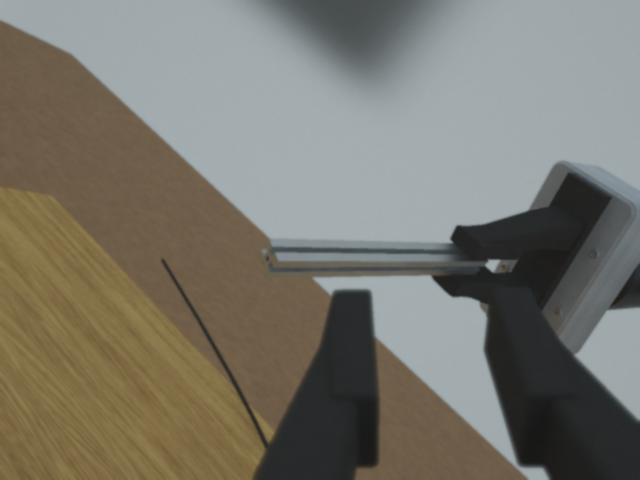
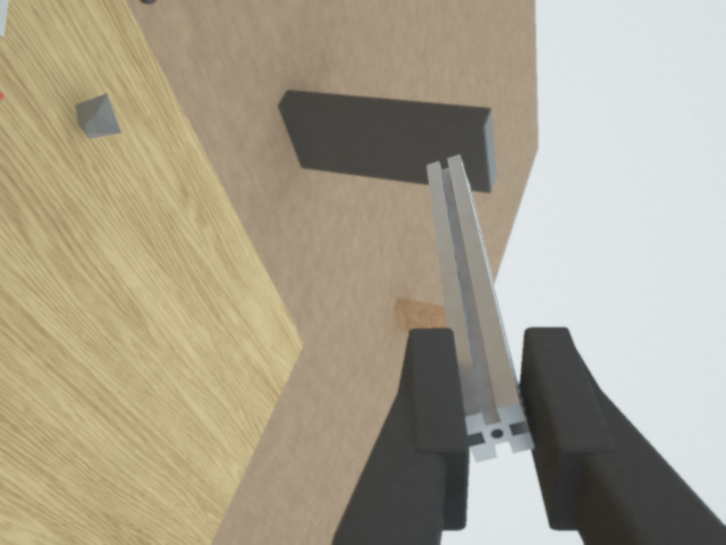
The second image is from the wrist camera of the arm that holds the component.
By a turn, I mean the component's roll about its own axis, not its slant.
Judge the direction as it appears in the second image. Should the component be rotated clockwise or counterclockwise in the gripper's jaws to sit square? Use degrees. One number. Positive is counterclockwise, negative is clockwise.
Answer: -18
